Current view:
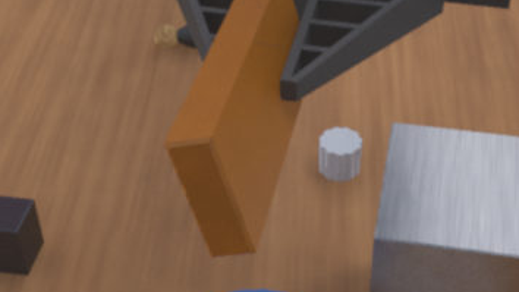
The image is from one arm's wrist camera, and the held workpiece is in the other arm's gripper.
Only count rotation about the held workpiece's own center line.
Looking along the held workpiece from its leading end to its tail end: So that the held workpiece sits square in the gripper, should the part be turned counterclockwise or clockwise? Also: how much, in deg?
17° clockwise
